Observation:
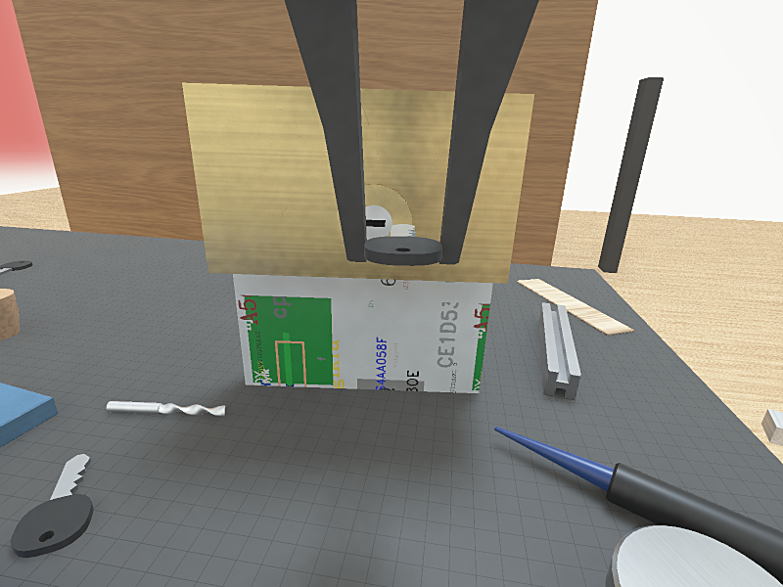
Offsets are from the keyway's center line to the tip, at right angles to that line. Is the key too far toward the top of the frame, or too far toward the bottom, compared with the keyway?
Too far toward the top
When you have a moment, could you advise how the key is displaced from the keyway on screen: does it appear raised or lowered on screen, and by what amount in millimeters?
Raised, 2.6 mm
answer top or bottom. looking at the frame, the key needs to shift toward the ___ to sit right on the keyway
bottom
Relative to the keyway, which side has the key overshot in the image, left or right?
Right
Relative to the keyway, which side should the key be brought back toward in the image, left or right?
Left
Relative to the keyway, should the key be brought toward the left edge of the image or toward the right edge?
It should be brought toward the left edge.
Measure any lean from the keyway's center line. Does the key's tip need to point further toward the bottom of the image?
No
